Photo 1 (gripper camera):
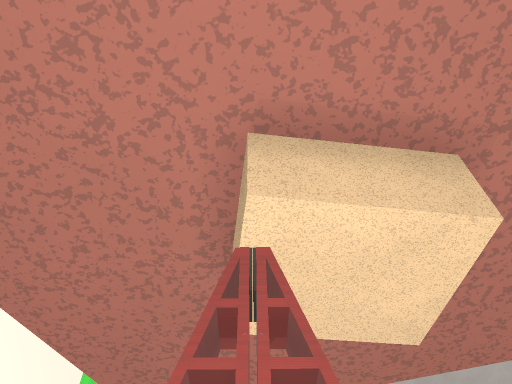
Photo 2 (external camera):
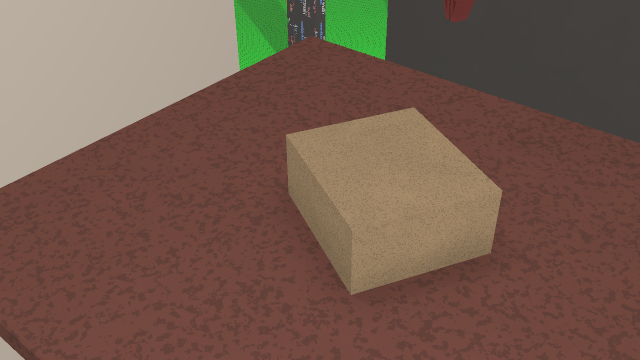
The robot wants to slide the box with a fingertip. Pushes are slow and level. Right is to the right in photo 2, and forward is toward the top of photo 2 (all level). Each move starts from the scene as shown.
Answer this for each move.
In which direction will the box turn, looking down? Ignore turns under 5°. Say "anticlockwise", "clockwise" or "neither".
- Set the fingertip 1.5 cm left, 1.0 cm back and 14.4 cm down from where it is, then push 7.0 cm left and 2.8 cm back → anticlockwise
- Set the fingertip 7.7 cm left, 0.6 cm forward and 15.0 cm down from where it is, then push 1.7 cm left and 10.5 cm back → anticlockwise
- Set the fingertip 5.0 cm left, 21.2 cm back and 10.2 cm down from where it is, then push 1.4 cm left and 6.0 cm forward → neither
